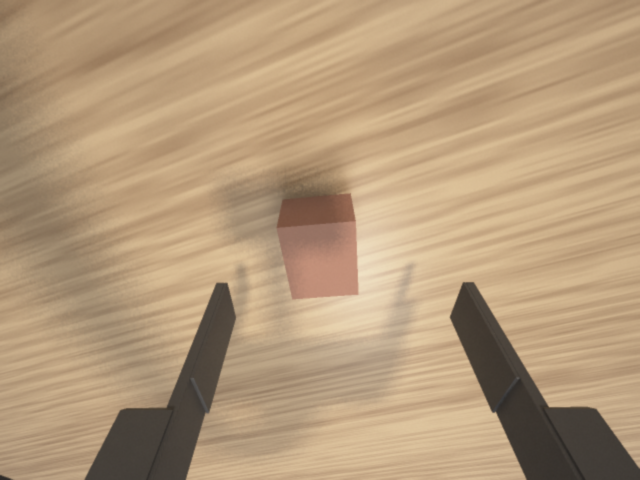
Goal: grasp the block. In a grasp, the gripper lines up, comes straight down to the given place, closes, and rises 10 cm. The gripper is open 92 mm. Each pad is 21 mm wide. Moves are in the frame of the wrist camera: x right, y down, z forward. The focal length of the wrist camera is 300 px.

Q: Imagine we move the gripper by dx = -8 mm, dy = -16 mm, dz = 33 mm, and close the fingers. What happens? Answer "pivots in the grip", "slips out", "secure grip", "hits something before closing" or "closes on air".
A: secure grip
